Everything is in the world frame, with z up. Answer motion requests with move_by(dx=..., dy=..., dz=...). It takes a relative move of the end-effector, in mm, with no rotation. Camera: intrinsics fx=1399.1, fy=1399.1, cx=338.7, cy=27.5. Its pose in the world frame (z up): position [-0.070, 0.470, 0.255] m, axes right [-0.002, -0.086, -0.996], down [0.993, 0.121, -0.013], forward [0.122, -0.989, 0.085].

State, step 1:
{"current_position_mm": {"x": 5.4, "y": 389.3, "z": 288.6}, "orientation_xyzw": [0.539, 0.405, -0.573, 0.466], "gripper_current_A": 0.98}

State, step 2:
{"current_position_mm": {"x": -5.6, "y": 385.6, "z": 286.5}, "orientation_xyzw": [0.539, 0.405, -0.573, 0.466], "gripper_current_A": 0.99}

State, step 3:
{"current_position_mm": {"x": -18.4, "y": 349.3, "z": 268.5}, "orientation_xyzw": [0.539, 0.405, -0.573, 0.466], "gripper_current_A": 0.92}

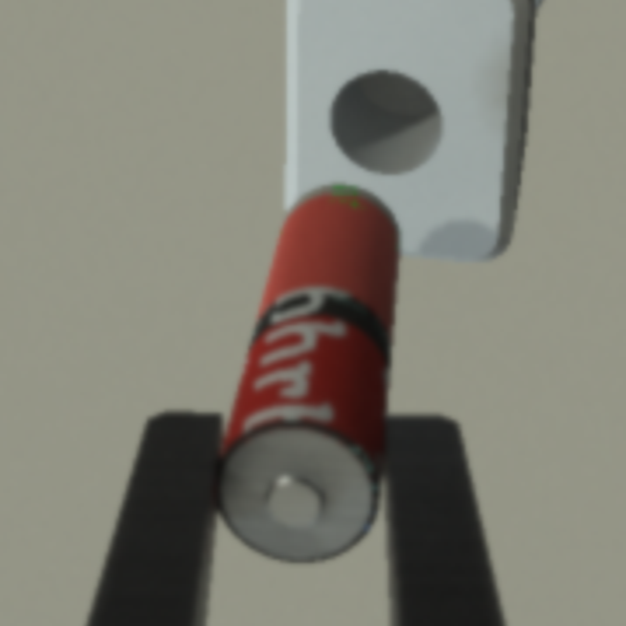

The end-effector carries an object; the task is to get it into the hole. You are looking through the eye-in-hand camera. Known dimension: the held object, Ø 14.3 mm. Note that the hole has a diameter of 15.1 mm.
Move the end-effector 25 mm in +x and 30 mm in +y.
move_by(dx=25.0, dy=30.0, dz=0.0)

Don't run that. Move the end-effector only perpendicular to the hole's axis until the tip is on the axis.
move_by(dx=-5.0, dy=1.4, dz=-2.1)

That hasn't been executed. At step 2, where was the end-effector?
{"x": -5.6, "y": 385.6, "z": 286.5}
